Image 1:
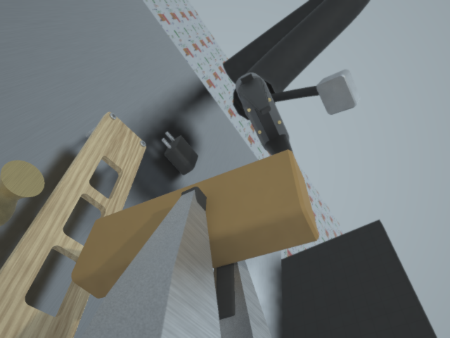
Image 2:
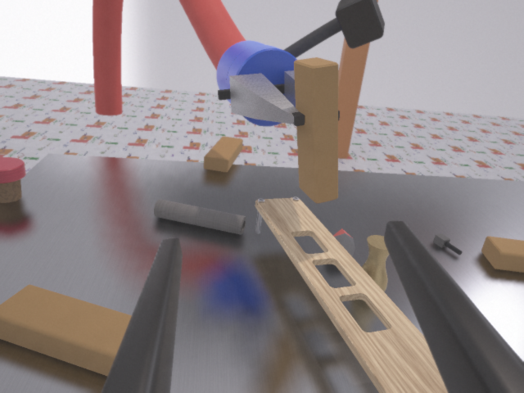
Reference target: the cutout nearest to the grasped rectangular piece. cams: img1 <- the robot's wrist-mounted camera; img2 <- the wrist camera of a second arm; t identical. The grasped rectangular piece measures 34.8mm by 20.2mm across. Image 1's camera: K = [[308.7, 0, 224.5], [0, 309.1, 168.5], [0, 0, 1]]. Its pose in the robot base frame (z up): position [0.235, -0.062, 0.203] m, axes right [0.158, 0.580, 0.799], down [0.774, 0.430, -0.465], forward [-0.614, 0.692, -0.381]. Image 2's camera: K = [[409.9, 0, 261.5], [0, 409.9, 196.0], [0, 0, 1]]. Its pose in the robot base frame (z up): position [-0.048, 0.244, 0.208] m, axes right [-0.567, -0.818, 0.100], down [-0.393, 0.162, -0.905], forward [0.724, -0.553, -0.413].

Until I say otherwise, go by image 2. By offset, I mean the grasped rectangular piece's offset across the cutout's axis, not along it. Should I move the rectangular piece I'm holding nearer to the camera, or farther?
I should move it nearer.
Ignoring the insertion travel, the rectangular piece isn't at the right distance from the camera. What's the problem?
It's too far from the camera.
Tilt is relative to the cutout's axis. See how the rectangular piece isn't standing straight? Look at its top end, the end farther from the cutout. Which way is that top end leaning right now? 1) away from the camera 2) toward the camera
2
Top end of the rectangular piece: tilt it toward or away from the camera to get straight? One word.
away
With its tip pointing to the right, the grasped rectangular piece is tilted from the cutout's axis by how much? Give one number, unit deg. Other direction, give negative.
10
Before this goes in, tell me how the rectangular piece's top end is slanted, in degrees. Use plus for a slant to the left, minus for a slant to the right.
+10°
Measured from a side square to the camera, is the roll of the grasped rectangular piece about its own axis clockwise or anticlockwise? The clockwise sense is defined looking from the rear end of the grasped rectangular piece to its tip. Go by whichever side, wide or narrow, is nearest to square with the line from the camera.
anticlockwise
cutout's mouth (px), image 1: [56, 279]
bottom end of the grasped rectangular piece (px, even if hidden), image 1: [97, 257]
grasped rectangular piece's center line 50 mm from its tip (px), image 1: [186, 228]
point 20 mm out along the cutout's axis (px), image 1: [79, 266]
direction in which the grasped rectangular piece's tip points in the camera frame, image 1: [-0.90, 0.33, 0.30]
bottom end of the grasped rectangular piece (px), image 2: [317, 193]
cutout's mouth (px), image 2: [309, 241]
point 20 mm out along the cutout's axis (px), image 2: [312, 220]
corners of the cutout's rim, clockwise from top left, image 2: [289, 231], [311, 230], [330, 252], [306, 254]
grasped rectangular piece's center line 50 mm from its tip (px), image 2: [316, 133]
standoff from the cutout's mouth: 42.0 mm
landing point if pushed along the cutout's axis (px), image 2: [310, 238]
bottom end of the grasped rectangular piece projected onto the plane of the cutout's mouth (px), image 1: [46, 285]
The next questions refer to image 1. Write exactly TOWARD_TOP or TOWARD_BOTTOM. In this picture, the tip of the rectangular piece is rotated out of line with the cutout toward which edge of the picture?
TOWARD_TOP
